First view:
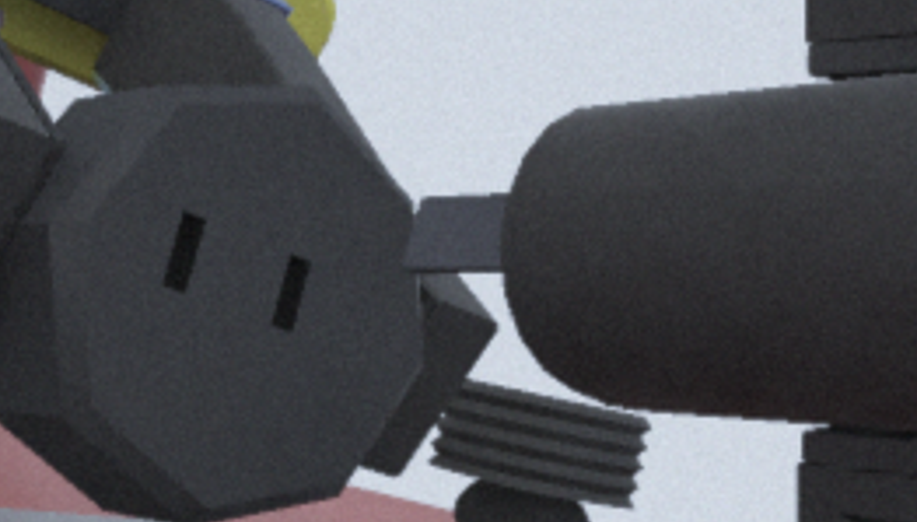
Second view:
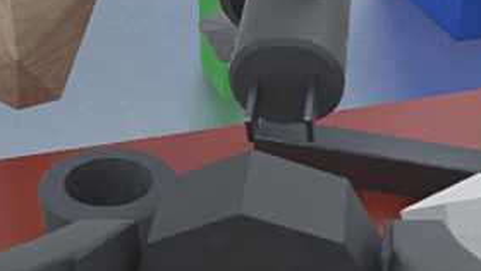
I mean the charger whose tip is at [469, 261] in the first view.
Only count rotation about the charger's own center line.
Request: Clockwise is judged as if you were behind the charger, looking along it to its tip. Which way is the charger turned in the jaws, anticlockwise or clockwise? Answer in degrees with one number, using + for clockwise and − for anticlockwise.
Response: 19.2
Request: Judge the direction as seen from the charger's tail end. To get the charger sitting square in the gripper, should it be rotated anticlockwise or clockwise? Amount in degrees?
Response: Anticlockwise, 19.2°
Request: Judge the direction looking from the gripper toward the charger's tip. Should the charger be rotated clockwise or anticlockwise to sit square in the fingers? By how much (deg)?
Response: Anticlockwise, 19.2°
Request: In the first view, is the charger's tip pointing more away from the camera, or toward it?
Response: Away
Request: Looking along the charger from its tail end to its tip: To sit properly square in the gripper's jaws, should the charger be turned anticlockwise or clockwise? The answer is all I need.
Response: Anticlockwise
